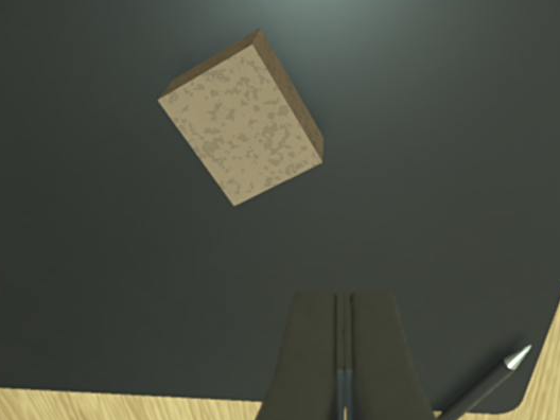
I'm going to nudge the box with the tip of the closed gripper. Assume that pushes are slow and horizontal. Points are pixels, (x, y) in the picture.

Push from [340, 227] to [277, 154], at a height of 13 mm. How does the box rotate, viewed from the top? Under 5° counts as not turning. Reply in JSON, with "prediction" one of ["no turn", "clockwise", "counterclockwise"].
{"prediction": "no turn"}
